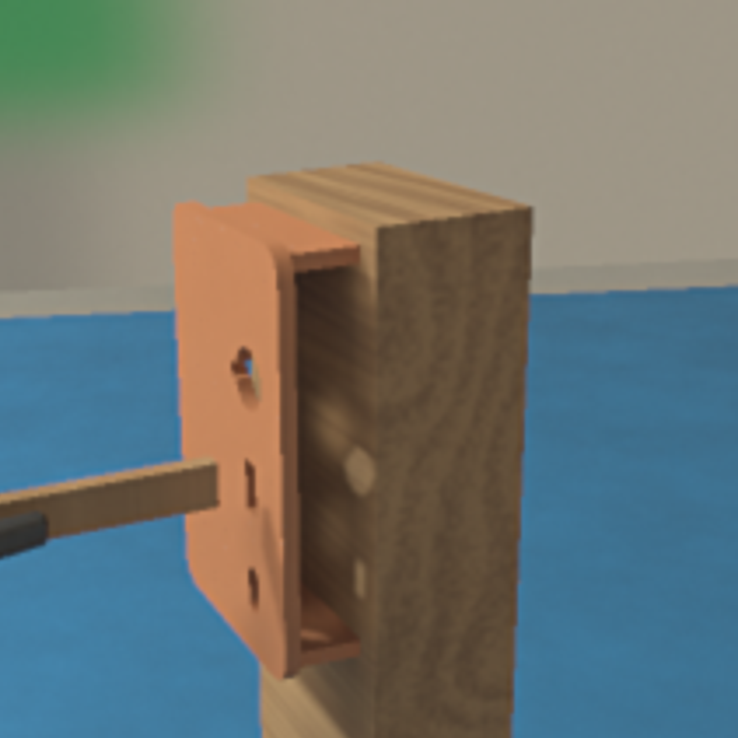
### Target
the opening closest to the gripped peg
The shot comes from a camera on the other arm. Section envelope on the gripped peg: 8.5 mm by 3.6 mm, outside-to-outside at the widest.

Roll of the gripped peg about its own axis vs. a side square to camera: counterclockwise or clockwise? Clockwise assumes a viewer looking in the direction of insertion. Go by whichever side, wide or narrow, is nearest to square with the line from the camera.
Clockwise
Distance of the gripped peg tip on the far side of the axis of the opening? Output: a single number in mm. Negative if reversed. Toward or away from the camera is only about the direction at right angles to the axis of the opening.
-3
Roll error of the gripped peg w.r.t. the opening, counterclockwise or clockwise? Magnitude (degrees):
Unclear from this view: probably between 26° clockwise and 8° counterclockwise. A closer look or another angle would help.
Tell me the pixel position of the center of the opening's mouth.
[250, 487]
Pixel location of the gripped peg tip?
[215, 481]
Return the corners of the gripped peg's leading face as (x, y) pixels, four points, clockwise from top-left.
[211, 455], [218, 462], [220, 507], [213, 499]
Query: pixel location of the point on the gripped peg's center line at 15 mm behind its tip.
[134, 496]
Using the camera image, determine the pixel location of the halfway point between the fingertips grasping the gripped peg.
[34, 516]
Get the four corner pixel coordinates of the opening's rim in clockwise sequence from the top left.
[245, 458], [255, 467], [256, 517], [246, 508]
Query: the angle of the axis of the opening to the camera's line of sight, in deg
70
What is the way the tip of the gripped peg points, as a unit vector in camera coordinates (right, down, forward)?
[0.96, -0.16, 0.23]
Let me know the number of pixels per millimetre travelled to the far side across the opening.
1.9
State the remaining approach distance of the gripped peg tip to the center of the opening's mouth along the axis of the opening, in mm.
7 mm
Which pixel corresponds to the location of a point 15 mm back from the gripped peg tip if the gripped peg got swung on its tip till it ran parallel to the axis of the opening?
[134, 495]
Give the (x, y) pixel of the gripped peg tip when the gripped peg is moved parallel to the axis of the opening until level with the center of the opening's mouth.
[253, 475]
